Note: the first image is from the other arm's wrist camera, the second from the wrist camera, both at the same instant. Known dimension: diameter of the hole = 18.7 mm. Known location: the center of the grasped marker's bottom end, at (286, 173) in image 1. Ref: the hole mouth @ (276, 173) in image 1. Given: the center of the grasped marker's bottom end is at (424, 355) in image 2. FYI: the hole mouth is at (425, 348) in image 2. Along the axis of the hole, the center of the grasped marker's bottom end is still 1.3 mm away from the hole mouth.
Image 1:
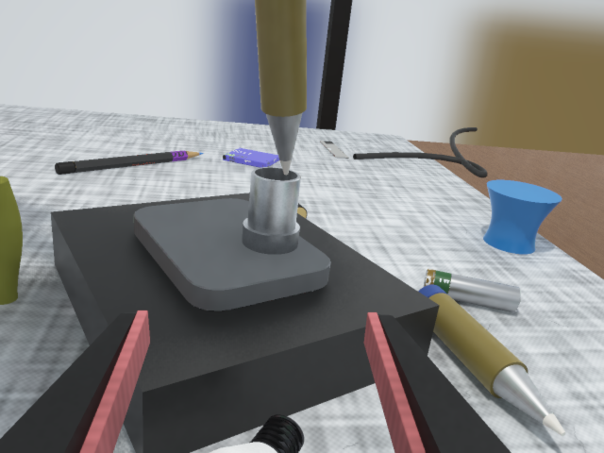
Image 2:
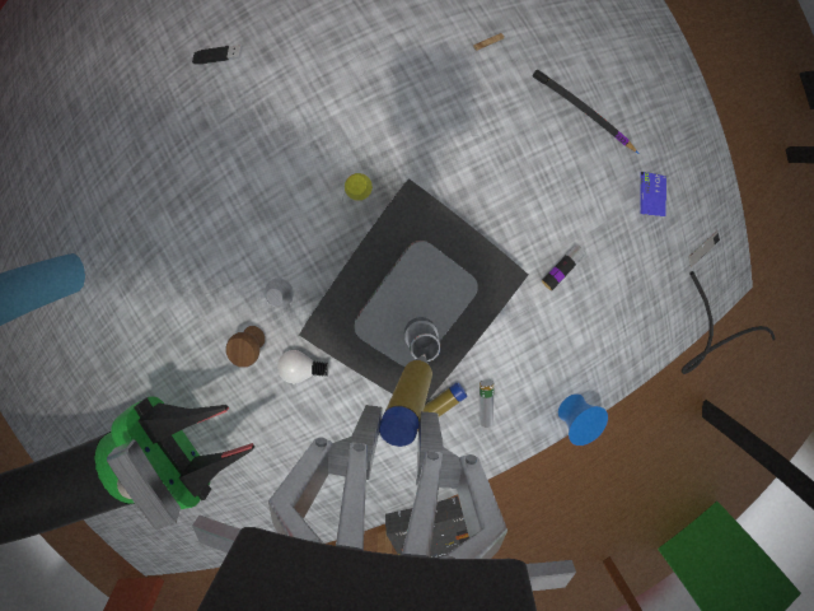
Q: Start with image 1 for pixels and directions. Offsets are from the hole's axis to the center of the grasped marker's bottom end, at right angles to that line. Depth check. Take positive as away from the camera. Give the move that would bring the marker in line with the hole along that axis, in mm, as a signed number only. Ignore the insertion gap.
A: +2.8
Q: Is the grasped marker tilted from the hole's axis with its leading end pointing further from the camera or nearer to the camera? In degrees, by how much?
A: Further, 13°
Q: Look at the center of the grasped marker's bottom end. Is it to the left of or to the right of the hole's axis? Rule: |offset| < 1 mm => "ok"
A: Right
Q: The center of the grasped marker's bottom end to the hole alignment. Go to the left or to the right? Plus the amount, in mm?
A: Left, 4.2 mm
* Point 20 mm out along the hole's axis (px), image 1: (280, 128)
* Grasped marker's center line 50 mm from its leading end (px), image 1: (282, 56)
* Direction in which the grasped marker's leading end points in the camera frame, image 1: [0.01, 0.82, 0.58]
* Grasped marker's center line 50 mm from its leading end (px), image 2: (412, 387)
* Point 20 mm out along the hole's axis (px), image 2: (429, 360)
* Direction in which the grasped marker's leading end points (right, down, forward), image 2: [0.18, -0.24, 0.95]
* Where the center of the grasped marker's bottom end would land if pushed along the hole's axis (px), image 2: (423, 354)
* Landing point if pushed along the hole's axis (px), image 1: (285, 176)
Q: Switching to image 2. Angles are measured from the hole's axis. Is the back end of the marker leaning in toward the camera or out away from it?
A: toward
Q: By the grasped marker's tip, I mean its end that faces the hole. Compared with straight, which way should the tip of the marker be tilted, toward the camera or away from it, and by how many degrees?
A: Toward the camera, 6°
